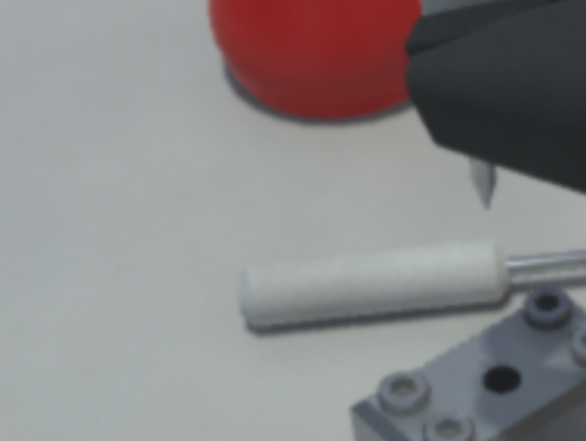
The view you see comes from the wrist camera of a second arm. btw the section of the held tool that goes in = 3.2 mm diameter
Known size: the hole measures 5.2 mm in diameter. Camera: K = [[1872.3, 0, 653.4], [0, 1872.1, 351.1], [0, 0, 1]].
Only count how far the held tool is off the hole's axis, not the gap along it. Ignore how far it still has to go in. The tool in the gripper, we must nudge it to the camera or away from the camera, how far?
To the camera, 4.6 mm.
